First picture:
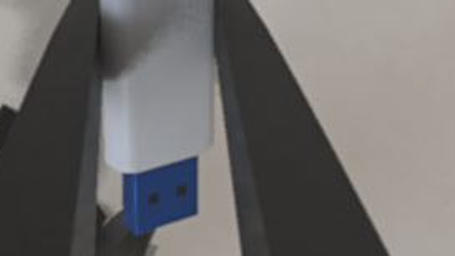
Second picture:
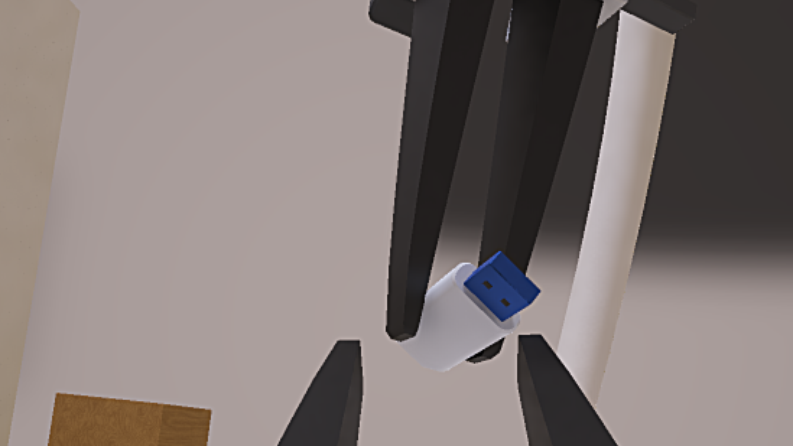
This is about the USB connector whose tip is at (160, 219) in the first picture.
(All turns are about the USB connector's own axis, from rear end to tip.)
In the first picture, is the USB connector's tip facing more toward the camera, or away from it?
away
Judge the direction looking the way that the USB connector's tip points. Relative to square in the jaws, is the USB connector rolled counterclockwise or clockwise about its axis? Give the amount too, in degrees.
30° counterclockwise
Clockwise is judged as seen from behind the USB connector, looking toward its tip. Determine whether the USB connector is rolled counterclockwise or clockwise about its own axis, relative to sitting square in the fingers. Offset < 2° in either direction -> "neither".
counterclockwise
